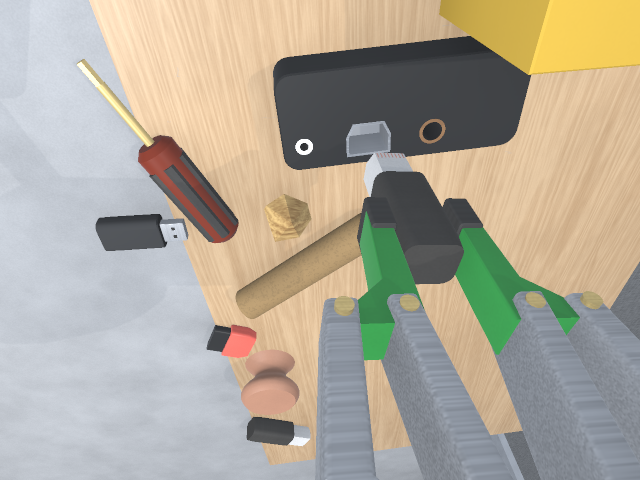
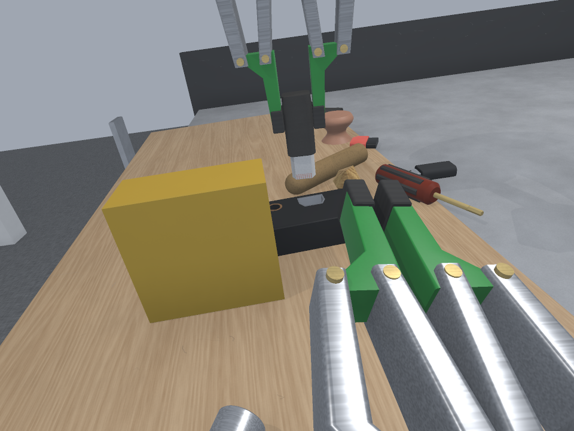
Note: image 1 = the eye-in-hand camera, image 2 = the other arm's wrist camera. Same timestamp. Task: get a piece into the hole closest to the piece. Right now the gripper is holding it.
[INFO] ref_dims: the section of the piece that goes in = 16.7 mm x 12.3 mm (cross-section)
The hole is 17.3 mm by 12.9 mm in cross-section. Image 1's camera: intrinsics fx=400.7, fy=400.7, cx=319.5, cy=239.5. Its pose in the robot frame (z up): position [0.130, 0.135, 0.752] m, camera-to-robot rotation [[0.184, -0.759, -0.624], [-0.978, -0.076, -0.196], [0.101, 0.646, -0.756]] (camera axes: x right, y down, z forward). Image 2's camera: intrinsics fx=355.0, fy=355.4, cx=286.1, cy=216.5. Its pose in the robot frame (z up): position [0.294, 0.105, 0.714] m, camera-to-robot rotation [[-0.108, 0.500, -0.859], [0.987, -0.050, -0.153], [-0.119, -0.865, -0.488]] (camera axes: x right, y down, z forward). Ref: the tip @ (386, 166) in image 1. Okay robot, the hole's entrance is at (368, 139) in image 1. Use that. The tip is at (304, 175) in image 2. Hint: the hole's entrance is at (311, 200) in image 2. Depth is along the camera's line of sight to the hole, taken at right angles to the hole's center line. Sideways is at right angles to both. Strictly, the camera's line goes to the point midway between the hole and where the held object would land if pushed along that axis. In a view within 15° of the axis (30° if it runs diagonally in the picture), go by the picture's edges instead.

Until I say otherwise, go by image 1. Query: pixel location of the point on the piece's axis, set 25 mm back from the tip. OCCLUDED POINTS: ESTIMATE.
(401, 202)
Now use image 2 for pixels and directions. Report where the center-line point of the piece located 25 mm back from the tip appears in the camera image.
(300, 142)
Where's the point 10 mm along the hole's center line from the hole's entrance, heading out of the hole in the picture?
(310, 188)
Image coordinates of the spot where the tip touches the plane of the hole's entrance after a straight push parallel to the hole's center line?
(306, 199)
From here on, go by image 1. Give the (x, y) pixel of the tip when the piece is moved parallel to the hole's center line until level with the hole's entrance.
(375, 143)
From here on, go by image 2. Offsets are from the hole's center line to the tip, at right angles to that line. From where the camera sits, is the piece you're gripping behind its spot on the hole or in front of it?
Behind
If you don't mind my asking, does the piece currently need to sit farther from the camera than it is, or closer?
closer
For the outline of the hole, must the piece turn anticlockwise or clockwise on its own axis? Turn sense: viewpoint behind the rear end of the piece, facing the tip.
anticlockwise
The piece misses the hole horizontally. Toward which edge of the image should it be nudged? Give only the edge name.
right
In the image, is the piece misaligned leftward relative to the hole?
Yes
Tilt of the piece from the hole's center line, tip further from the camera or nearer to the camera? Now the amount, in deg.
0.0 degrees
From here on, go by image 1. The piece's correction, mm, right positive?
-2.1 mm
